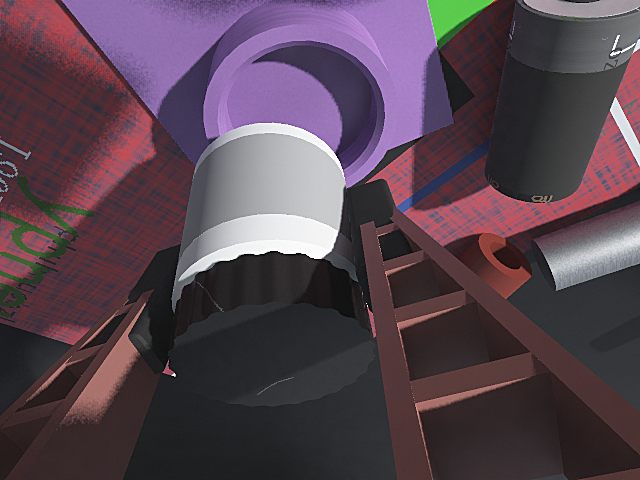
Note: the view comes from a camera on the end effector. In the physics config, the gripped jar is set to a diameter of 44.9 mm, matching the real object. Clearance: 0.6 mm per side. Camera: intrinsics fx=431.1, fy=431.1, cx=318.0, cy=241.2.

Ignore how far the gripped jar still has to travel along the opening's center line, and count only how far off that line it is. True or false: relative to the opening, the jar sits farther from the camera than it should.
True
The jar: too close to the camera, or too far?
Too far
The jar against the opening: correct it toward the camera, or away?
toward the camera
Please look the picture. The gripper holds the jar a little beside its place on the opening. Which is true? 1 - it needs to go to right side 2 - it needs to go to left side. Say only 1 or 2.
1
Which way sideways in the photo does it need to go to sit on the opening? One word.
right
